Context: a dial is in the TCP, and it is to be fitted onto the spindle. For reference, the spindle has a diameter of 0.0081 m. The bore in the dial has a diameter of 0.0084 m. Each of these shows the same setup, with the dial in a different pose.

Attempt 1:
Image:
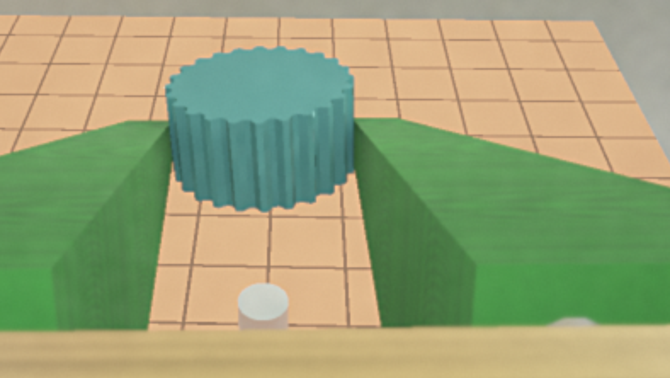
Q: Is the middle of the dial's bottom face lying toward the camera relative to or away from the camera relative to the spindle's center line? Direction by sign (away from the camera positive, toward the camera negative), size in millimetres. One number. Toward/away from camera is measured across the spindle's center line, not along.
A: 1.4
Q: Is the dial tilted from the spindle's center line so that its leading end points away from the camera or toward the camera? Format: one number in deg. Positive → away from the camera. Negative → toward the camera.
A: -8
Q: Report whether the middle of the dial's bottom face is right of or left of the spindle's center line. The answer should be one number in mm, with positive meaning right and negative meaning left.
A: 0.4
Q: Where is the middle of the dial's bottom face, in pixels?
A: (264, 164)

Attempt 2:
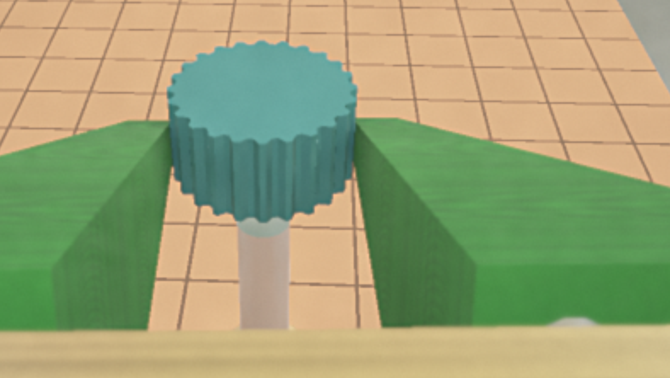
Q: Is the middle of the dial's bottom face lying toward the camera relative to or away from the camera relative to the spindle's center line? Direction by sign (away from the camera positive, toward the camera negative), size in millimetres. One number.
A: 0.0
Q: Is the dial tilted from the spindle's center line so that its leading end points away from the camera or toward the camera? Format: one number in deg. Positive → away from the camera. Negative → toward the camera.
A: 0
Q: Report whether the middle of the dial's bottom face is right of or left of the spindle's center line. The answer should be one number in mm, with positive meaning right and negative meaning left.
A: 0.0
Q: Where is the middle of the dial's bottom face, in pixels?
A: (262, 163)

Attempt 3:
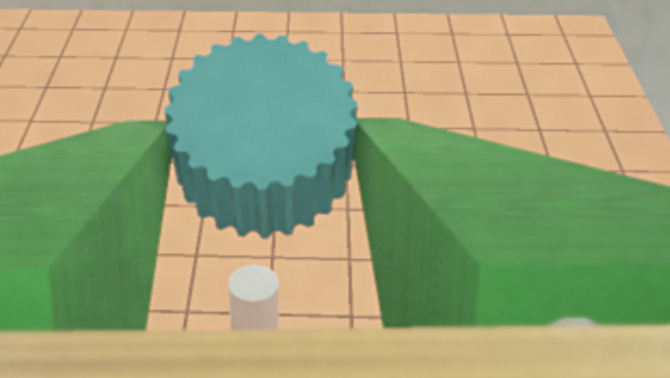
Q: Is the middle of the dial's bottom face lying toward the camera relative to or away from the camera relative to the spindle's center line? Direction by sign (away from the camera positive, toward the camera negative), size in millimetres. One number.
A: 0.7
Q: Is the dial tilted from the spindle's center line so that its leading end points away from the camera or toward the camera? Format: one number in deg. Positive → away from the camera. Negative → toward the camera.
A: 19
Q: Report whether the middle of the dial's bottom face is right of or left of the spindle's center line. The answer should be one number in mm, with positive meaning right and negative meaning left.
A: 2.1
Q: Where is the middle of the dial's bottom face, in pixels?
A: (263, 160)
